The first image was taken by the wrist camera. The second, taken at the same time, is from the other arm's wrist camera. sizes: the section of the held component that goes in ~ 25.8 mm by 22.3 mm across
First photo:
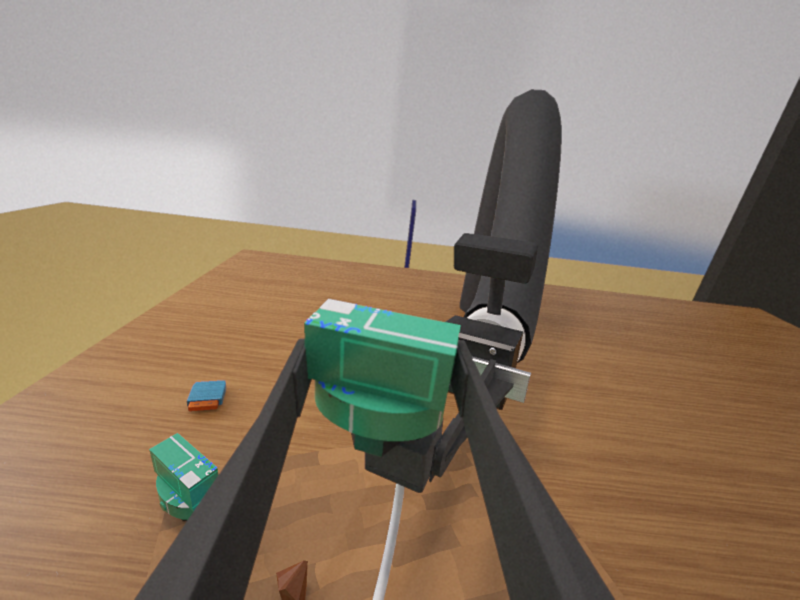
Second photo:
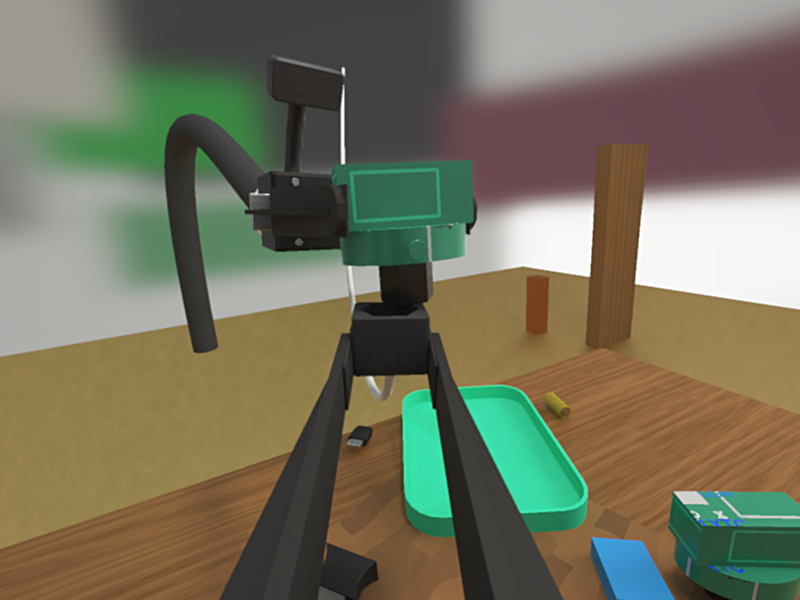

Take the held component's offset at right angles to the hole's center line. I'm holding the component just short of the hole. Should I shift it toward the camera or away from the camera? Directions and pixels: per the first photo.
I should shift it away from the camera.

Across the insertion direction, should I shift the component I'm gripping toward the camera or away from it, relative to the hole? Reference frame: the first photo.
I should shift it away from the camera.

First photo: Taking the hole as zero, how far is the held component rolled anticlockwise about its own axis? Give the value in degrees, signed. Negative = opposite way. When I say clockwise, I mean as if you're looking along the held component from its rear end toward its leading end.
11
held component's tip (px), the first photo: (375, 435)
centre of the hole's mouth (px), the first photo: (405, 423)
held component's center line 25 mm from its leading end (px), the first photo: (378, 393)
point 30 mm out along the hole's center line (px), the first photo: (408, 372)
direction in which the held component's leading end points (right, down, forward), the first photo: [-0.09, 0.90, 0.42]
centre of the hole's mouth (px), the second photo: (389, 309)
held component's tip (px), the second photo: (407, 299)
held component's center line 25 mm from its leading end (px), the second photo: (404, 246)
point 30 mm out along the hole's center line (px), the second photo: (388, 239)
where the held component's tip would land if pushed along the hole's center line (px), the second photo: (407, 300)
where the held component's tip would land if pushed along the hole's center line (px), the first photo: (375, 436)

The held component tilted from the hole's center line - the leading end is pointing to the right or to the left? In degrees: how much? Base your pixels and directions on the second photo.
3° right

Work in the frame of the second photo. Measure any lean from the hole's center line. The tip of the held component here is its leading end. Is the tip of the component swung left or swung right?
It's swung right.
